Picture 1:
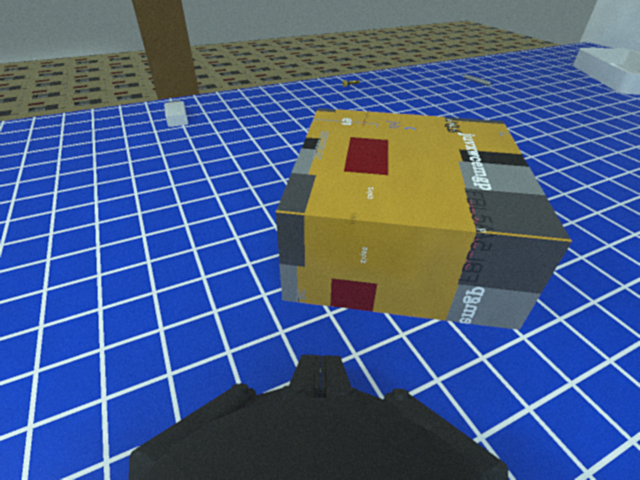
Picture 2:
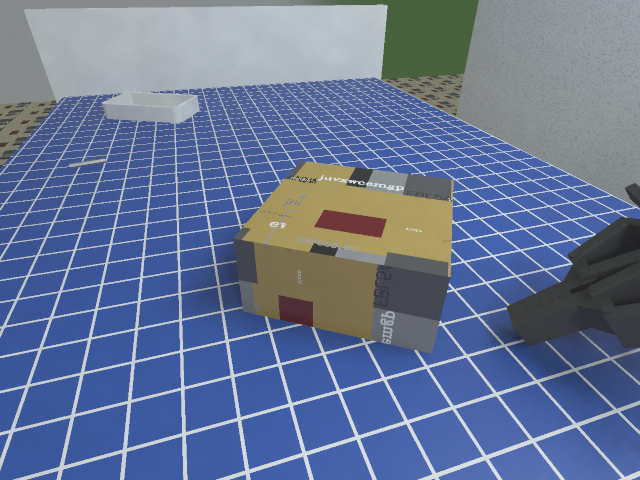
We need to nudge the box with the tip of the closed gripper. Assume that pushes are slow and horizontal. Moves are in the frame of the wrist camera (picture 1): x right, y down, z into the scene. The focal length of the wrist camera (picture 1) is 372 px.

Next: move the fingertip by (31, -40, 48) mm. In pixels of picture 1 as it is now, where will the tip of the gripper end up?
(380, 266)

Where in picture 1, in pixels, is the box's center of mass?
(403, 202)

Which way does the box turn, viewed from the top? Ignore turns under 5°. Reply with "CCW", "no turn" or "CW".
no turn

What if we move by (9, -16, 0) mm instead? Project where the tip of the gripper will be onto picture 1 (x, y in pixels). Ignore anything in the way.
(343, 337)

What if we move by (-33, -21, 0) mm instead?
(233, 325)
